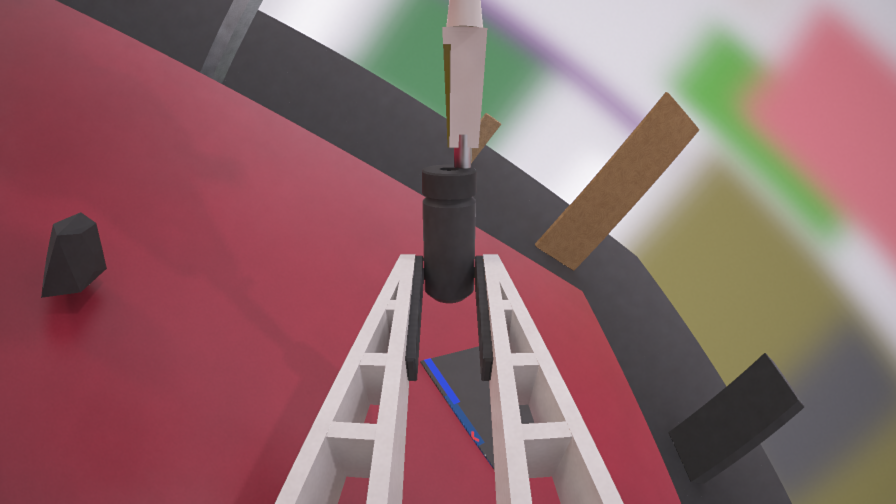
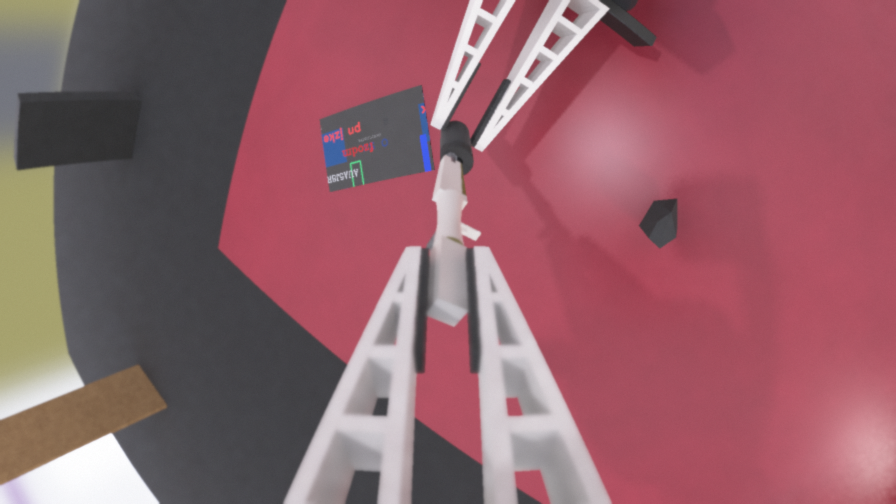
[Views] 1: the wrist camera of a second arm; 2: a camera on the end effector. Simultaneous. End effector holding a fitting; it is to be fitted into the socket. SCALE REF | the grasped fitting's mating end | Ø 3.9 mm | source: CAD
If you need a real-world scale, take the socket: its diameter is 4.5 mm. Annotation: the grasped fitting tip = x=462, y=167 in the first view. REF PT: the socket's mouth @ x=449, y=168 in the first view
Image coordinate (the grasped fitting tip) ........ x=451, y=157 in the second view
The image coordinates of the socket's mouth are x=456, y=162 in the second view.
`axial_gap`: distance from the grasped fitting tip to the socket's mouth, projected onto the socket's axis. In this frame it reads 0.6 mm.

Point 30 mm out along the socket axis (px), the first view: x=449, y=39
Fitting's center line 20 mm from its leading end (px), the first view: x=463, y=80
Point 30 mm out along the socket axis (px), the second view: x=459, y=201
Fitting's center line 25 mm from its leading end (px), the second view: x=450, y=190
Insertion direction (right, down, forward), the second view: [-0.01, -0.60, 0.80]
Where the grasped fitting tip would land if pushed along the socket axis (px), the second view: x=451, y=156
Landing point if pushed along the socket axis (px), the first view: x=462, y=169
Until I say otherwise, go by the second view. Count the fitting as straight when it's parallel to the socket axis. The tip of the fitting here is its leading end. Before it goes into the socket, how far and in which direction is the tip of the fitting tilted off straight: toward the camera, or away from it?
2° toward the camera
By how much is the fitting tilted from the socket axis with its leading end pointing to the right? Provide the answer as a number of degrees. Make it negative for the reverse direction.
+2
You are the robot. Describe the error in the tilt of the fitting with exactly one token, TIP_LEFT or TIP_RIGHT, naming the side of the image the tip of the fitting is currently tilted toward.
TIP_RIGHT
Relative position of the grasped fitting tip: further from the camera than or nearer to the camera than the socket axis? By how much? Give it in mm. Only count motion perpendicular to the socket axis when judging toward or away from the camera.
2 mm nearer
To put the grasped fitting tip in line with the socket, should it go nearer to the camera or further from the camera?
Further
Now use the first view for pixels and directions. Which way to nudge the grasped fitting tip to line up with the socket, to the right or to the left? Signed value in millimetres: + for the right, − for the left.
-3
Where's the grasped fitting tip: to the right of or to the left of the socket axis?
Right
